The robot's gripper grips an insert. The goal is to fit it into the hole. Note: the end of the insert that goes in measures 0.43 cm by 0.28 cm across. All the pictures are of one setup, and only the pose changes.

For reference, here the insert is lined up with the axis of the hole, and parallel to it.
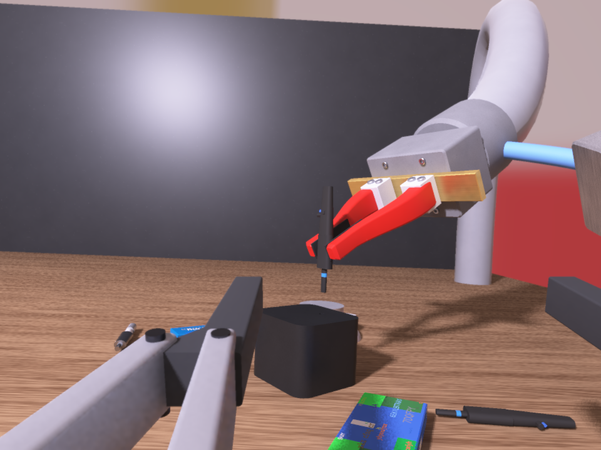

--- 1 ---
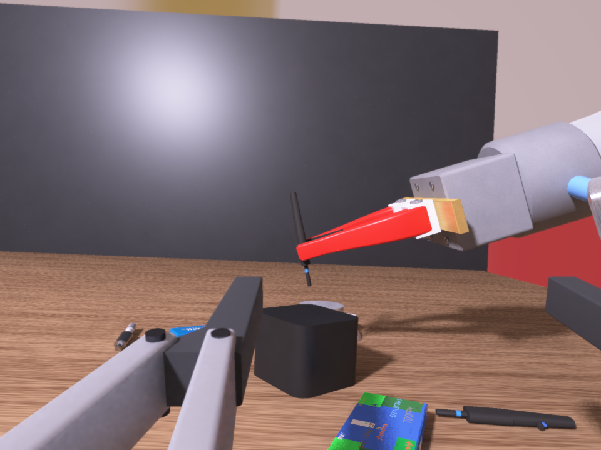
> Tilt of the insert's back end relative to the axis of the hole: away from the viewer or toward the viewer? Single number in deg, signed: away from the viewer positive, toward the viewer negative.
3

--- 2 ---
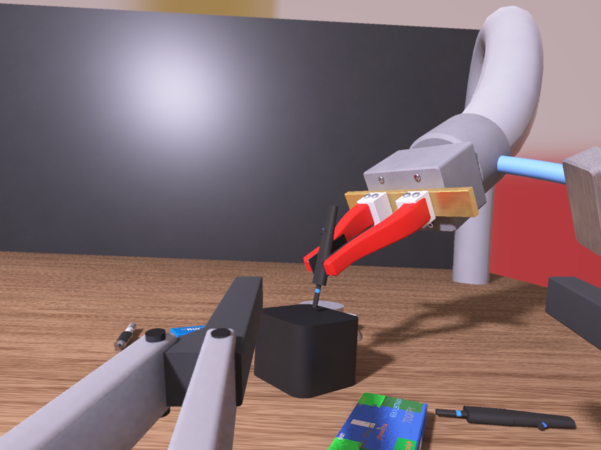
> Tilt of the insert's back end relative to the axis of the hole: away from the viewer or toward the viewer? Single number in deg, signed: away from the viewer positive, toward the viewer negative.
4

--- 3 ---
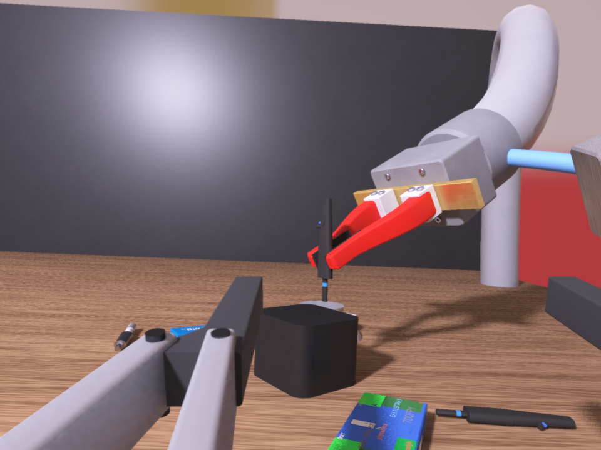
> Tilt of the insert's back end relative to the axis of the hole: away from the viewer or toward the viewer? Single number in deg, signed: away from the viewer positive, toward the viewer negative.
2

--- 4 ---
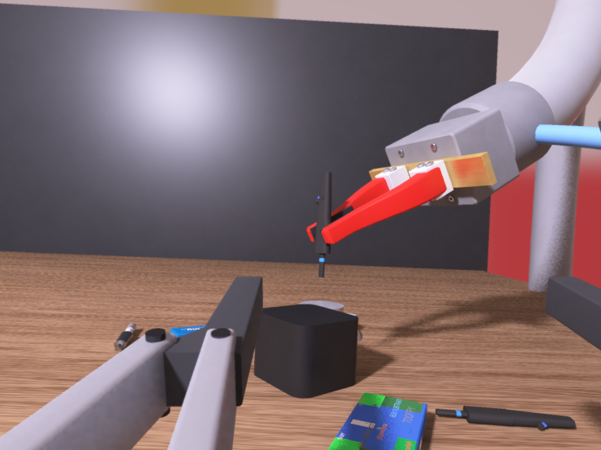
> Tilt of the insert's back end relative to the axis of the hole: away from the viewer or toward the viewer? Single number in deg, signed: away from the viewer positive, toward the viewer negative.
4

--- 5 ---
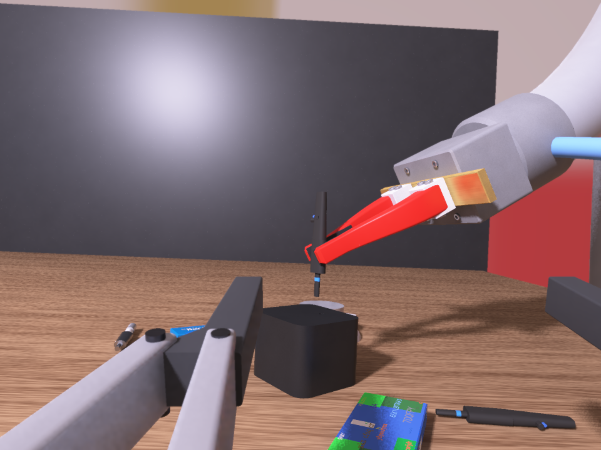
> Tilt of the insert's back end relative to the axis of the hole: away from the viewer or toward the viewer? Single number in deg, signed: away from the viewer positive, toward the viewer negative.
2

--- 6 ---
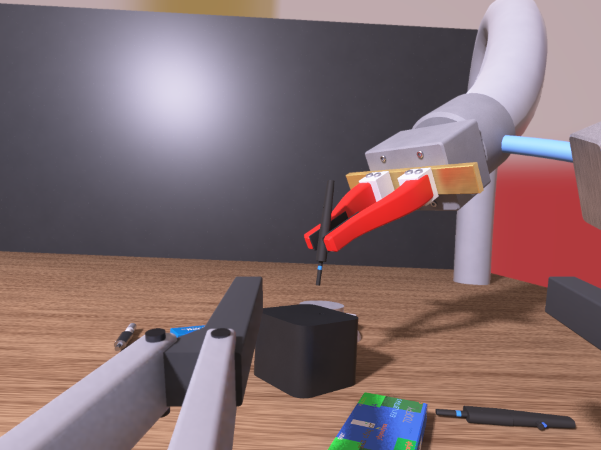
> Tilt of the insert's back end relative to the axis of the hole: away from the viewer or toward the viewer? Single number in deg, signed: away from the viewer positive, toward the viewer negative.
7

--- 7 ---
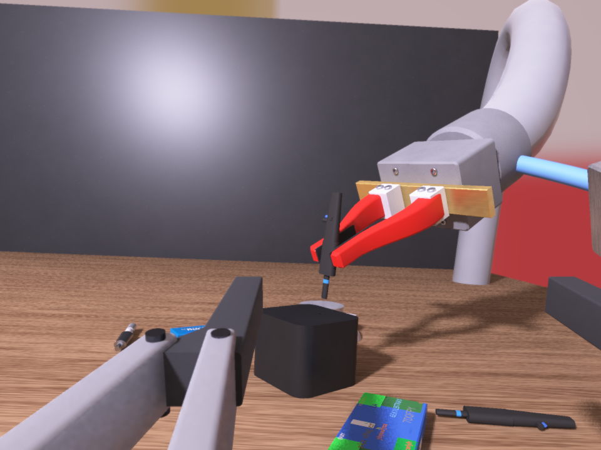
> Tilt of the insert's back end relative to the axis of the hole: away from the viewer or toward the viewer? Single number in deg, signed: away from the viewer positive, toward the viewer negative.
-2
